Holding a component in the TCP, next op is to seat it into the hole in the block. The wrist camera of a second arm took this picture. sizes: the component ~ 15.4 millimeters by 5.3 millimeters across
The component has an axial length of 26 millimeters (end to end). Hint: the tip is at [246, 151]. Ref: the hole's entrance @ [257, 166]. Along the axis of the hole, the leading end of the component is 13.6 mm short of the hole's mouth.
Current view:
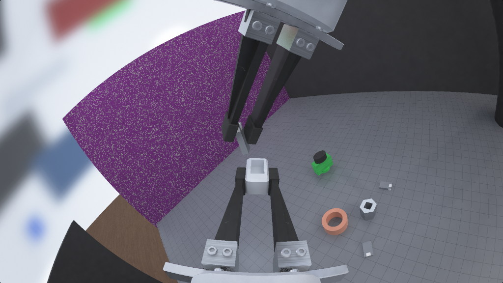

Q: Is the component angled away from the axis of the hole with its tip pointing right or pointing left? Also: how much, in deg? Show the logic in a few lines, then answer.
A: Tip at [246, 151]
20 mm back along its center line: [239, 130]
If it were straight, that would be at [246, 131]
The difference has a component of 7.7 px left
At about 1.17 px/mm, that's 7.7 / 1.17 = 6.6 mm
Its rear end leans asin(6.6 / 20) = 19° that way, so its tip points right
So: Right, 19°
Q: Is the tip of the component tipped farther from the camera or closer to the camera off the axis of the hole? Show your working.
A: Tip at [246, 151]
20 mm back along its center line: [239, 130]
If it were straight, that would be at [246, 131]
The difference has a component of 1.8 px farther from the camera
At about 0.47 px/mm, that's 1.8 / 0.47 = 3.8 mm
Its rear end leans asin(3.8 / 20) = 11° that way, so its tip points closer to the camera
So: Closer
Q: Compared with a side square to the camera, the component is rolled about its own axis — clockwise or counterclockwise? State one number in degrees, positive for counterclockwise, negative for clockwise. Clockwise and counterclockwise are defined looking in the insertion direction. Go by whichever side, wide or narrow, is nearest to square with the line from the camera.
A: -13
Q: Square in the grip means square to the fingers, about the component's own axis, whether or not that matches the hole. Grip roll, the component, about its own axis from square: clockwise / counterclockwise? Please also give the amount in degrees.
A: Clockwise, 28°
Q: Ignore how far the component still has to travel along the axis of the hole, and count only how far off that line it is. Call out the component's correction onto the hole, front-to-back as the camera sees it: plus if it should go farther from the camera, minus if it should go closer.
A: -3.2 mm
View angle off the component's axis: 73°
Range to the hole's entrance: 16.4 cm
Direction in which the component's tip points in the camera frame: [0.33, 0.91, 0.24]
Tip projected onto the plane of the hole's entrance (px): [247, 164]
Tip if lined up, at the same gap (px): [257, 153]
